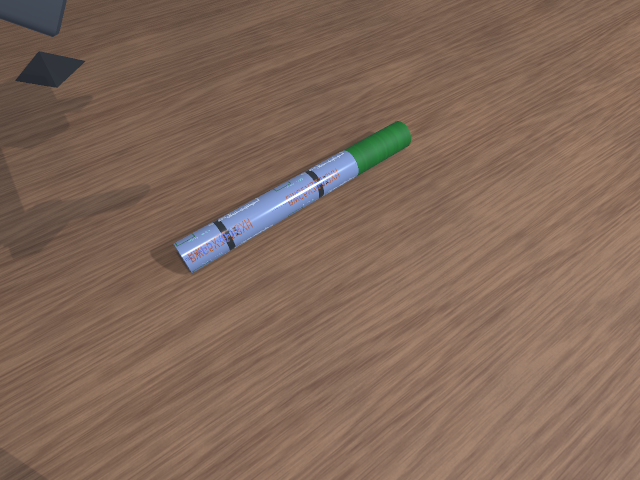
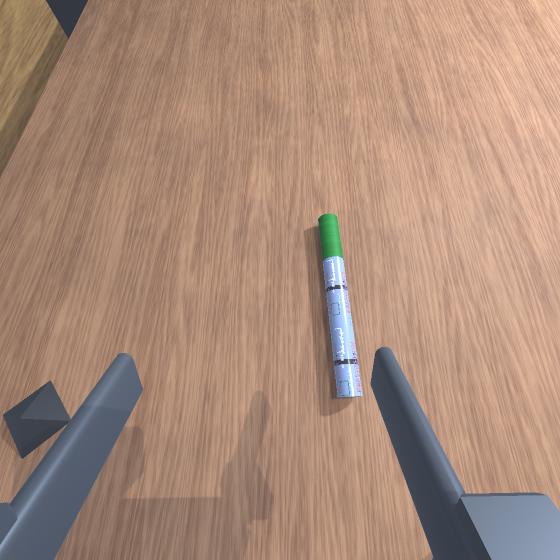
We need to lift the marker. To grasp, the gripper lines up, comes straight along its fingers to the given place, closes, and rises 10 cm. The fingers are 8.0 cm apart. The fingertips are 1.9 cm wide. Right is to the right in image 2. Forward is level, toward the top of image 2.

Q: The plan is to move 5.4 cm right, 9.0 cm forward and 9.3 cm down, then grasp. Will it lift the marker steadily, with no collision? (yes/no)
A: no

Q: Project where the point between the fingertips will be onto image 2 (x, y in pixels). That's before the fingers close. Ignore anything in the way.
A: [341, 260]

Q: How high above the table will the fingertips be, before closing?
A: 1.9 cm

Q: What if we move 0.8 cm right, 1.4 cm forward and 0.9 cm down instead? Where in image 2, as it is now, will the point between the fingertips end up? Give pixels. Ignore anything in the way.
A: [277, 334]

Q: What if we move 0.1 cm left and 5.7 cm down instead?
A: [264, 382]
